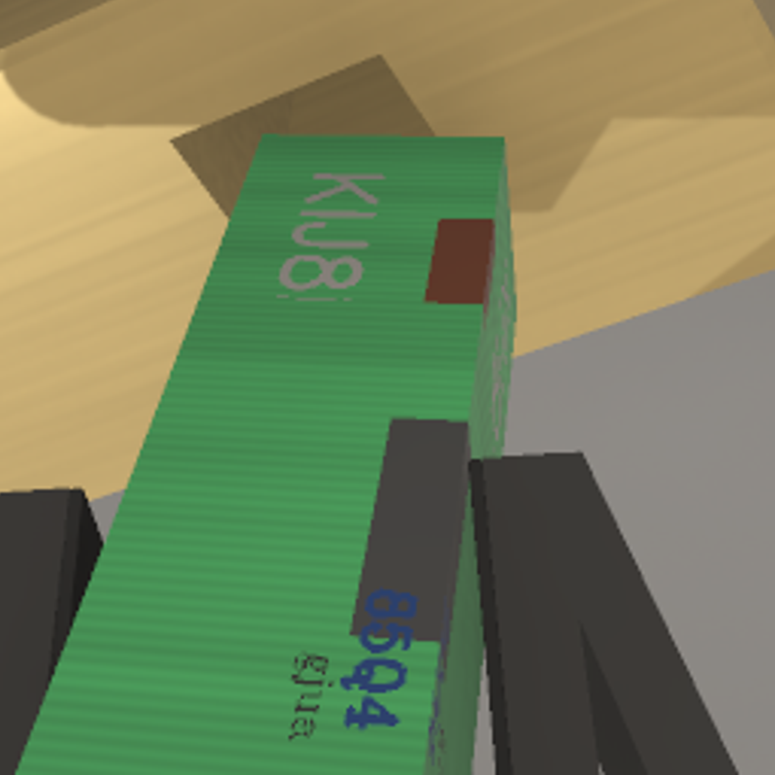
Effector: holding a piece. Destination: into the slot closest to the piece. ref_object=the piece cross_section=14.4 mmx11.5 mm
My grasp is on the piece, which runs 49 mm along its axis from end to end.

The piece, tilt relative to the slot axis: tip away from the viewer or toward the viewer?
Away
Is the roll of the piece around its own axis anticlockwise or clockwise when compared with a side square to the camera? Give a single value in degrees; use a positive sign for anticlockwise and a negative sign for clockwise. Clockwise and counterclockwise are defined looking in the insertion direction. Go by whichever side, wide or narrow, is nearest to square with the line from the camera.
+16
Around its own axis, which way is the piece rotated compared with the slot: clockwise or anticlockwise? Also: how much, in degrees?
23 deg clockwise
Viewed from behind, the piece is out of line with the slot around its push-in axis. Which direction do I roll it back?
Counterclockwise
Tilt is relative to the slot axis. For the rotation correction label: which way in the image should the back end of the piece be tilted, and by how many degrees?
Right, 6°
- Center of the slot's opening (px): (322, 167)
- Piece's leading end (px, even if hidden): (391, 214)
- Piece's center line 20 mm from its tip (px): (338, 445)
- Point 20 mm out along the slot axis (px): (292, 435)
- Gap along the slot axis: 3 mm
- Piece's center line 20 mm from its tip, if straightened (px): (375, 503)
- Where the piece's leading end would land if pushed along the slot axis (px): (393, 175)
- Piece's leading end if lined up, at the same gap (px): (317, 206)
